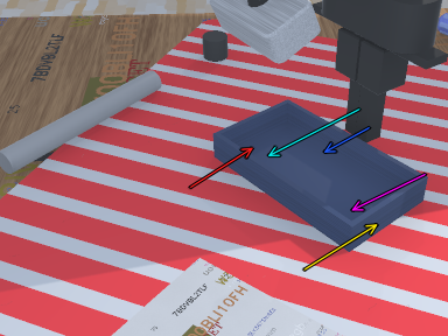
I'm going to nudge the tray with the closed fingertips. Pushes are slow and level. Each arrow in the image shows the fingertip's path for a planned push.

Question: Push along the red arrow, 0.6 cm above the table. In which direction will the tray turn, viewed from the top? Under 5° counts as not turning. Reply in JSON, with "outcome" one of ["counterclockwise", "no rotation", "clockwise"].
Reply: {"outcome": "clockwise"}
